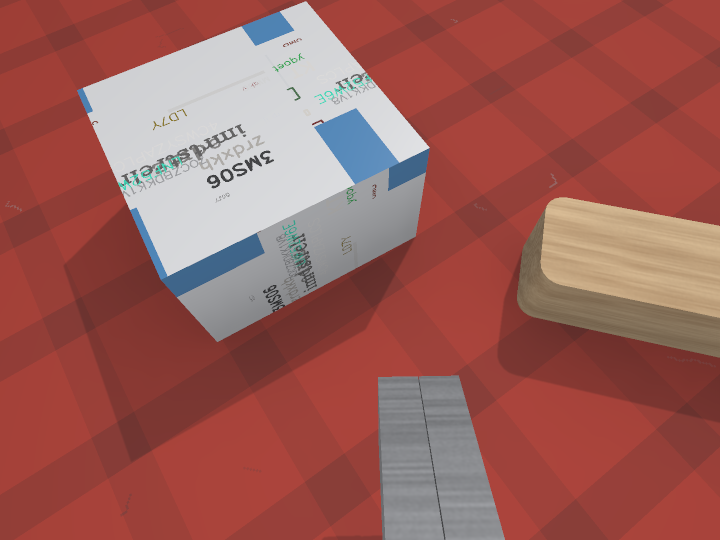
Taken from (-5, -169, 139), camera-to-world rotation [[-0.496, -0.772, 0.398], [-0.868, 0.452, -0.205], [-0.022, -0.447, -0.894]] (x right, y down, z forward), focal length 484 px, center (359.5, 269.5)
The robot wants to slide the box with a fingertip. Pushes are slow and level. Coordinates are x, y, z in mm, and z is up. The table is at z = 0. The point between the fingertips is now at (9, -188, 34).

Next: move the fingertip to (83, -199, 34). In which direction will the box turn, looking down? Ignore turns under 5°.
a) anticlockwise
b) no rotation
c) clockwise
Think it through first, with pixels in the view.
The push goes from (416, 403) to (305, 149).
In the view, it goes mostly up.
The center of mass is at (262, 170). Projected to the push's height, it's at (253, 144).
The push's line passes right of the center of mass.
Pushing up, right of the center of mass, turns it counterclockwise.
Answer: a
